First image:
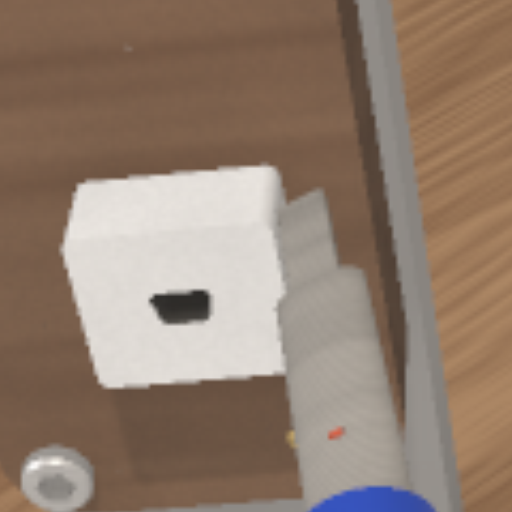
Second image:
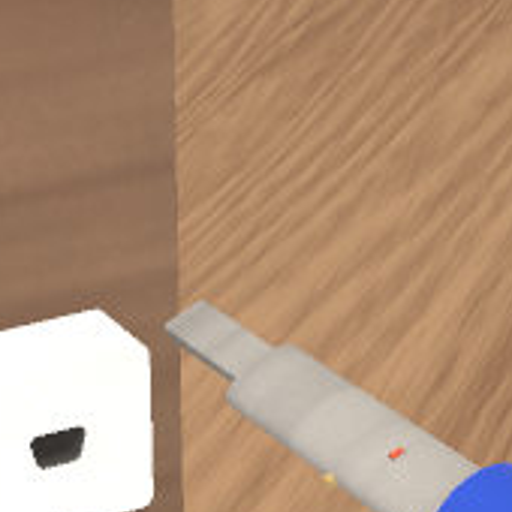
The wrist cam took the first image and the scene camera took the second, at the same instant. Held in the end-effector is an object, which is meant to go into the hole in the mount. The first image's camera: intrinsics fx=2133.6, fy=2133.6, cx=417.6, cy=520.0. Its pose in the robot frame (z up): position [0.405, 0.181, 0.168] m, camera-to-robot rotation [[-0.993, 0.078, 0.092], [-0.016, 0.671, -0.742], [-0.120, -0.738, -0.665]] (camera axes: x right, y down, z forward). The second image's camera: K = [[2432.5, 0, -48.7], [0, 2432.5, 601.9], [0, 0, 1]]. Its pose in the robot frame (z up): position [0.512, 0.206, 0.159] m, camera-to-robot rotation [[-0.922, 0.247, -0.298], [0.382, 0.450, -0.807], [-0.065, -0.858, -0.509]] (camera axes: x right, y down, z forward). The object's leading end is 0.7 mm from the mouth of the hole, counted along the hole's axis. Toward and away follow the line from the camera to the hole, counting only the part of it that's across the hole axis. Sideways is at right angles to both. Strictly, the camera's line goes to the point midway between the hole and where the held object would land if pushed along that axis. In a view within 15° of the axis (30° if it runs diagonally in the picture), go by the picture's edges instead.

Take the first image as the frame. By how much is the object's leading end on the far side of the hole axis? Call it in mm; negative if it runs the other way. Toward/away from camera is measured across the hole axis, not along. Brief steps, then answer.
The first image: leading end at [305, 208], hole at [182, 307]
The second image: leading end at [185, 322], hole at [58, 448]
Let g be the gap along the axis, d the offset away from the first image's camera, and s the offset to the right in the first image
s ≈ 8.8 mm
In the first image it looks -9.5 mm out along the axis: 0.6 g + 0.8 d - 0.03 s = -9.5
In the second image it looks -15.0 mm across the axis (down is positive): 0.81 d - 0.59 s = -15.0
Solving: g = 0.8 mm, d = -12.1 mm
So: -12.1

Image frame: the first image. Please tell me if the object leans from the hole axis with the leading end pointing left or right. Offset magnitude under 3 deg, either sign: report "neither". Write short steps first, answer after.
Leading end at [305, 208]
30 mm back along its center line: [353, 472]
If it were straight, that would be at [281, 449]
The difference has a component of 75.2 px right
At about 14.24 px/mm, that's 75.2 / 14.24 = 5.3 mm
Its back end leans asin(5.3 / 30) = 10° that way, so its leading end points left
So: left

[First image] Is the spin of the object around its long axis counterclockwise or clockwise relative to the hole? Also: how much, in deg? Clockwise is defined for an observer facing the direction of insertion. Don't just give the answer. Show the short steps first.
Across its leading end, its midline runs from [282, 219] to [328, 196]
Matched to the hole, that would run from [279, 212] to [331, 203]
So it's rolled about 19° counterclockwise
So: 19 deg counterclockwise

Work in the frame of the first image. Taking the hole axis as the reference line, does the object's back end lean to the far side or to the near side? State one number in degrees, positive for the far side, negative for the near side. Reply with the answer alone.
3

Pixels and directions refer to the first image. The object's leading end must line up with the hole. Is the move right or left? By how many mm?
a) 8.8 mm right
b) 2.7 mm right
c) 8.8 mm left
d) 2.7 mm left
c

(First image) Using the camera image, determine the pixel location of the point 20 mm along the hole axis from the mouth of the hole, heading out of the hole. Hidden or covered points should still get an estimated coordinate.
[157, 463]

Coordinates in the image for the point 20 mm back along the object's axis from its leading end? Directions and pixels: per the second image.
[336, 426]

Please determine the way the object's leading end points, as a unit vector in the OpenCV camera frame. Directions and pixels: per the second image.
[-0.52, -0.49, 0.70]

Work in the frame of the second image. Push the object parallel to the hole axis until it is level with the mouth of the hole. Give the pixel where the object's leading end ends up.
[181, 318]

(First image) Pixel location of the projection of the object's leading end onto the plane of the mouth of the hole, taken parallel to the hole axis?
[305, 202]

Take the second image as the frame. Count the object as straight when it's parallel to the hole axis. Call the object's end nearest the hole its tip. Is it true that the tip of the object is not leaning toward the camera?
No

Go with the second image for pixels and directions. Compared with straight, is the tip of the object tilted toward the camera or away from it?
The tip is tilted 10° toward the camera.
